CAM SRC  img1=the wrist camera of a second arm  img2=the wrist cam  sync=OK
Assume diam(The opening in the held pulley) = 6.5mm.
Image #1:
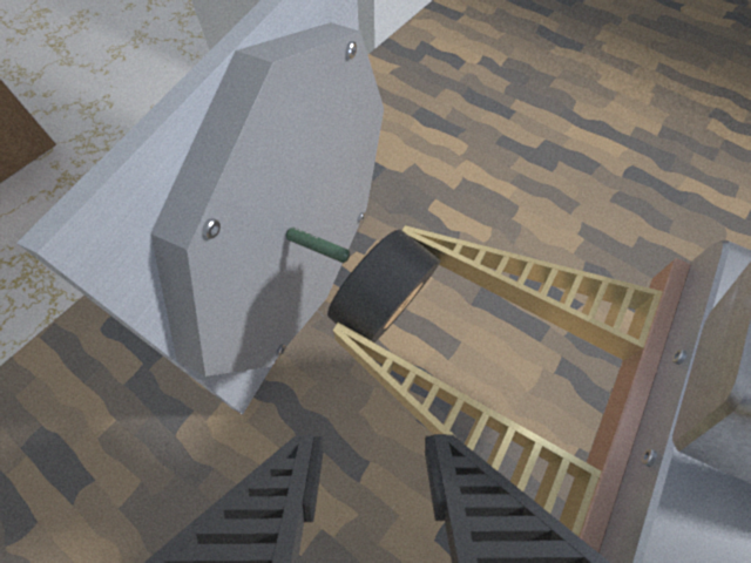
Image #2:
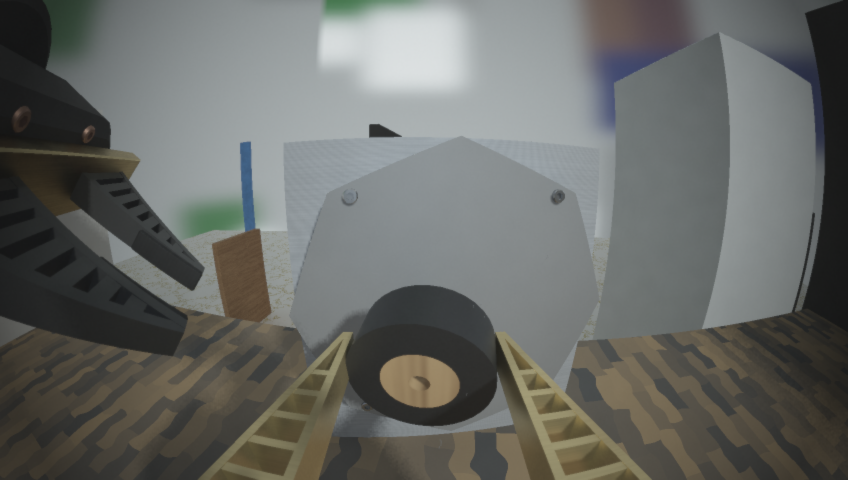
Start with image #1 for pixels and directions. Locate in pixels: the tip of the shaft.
(348, 257)

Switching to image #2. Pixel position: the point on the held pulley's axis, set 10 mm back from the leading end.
(424, 360)

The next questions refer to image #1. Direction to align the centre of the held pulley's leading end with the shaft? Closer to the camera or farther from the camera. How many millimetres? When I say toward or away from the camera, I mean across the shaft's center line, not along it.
0.7 mm closer

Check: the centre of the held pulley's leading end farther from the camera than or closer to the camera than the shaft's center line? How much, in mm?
0.7 mm farther

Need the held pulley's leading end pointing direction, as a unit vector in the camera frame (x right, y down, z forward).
[-0.76, -0.63, 0.15]

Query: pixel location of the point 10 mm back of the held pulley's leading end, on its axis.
(383, 289)

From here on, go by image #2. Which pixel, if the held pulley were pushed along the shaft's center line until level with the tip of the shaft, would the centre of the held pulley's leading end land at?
(426, 328)

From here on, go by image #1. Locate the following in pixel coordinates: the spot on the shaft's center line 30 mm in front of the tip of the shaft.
(418, 286)

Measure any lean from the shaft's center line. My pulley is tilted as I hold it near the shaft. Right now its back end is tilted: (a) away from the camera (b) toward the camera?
a

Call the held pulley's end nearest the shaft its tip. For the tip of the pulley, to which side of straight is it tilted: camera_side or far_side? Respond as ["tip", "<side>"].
["tip", "camera_side"]

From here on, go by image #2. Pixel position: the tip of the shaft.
(433, 322)

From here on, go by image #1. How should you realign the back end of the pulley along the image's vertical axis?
Tilt it up

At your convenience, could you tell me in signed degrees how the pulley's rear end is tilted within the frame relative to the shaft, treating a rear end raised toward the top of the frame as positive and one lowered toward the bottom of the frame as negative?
-17°

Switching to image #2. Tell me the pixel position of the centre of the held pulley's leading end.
(428, 340)

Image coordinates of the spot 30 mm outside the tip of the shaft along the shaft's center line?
(446, 372)

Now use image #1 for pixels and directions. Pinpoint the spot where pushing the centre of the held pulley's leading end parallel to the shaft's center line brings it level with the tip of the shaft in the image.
(345, 265)

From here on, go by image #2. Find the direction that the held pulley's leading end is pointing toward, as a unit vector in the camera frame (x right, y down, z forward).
[0.15, -0.39, 0.91]

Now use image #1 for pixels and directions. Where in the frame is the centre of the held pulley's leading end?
(364, 273)

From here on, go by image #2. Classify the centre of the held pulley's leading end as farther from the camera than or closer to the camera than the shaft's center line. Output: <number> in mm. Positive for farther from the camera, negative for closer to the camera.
1.5

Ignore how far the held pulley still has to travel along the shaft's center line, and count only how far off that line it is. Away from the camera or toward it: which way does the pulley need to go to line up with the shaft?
toward
